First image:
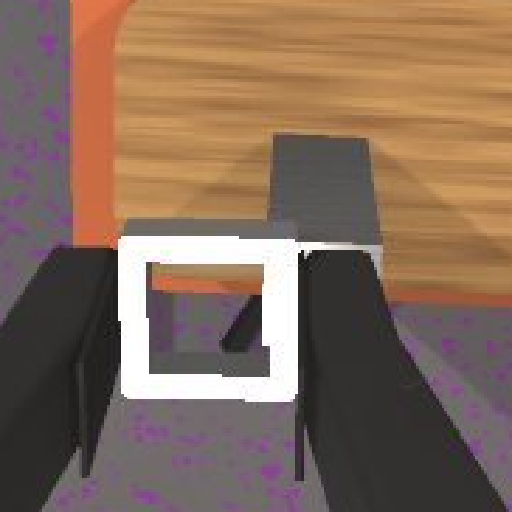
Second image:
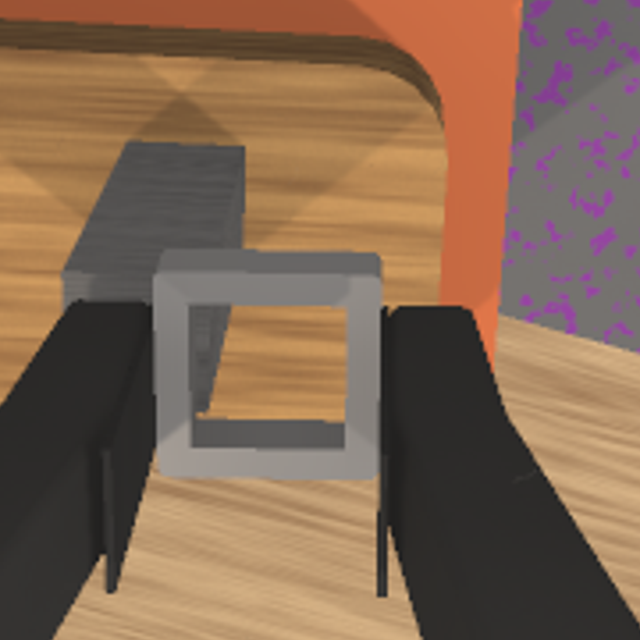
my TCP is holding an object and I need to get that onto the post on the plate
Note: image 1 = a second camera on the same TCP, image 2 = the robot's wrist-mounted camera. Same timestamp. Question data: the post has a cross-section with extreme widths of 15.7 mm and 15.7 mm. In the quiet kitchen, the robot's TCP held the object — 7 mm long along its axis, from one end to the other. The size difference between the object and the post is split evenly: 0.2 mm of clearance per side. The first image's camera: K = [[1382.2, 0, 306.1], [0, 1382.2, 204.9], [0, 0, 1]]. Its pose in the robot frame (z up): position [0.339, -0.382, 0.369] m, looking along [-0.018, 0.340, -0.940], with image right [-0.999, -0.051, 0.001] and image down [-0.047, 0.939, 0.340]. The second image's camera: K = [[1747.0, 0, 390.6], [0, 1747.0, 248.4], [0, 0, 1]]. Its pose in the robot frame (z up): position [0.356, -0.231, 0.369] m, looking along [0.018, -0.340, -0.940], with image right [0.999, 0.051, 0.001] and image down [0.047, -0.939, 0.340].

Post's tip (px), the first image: (321, 296)
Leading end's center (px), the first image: (212, 298)
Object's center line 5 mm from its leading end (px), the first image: (210, 313)
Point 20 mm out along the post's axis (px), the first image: (322, 361)
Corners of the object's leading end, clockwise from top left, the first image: (124, 216), (299, 219), (296, 376), (128, 373)
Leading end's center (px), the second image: (271, 350)
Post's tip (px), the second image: (135, 343)
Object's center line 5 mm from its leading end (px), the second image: (268, 369)
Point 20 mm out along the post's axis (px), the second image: (107, 424)
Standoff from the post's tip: 1 mm
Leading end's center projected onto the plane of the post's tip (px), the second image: (272, 346)
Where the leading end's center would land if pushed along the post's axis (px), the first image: (213, 294)
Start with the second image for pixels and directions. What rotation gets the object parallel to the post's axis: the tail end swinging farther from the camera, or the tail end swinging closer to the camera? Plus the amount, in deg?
0°
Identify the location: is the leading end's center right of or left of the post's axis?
Right
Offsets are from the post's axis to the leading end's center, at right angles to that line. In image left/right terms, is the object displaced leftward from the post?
No
